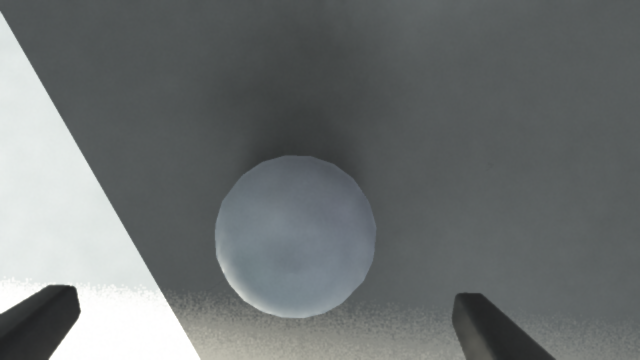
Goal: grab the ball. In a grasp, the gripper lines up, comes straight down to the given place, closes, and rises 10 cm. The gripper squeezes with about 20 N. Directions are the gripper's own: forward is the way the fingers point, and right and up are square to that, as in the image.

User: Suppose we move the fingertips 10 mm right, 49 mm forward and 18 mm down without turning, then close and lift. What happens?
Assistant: It's held firmly, and lifts cleanly.

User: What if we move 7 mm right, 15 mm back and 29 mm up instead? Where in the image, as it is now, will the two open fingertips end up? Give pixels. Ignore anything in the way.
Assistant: (36, 202) and (551, 212)
